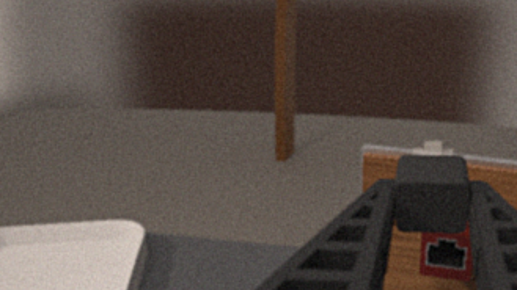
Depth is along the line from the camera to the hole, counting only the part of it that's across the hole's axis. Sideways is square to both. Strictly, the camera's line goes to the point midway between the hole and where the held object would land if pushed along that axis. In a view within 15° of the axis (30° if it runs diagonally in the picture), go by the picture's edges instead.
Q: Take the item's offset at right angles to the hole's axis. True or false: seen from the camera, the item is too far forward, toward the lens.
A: True
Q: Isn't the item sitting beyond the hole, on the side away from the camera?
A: No
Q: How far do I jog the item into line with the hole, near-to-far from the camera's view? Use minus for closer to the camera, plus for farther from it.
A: +30.5 mm
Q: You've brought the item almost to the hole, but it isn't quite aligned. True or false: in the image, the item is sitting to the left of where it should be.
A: True
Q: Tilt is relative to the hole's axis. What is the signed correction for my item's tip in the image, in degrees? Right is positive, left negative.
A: 12°
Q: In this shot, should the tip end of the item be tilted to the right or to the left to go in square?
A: It should be tilted to the right.
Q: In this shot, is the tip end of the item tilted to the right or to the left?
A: It's tilted to the left.
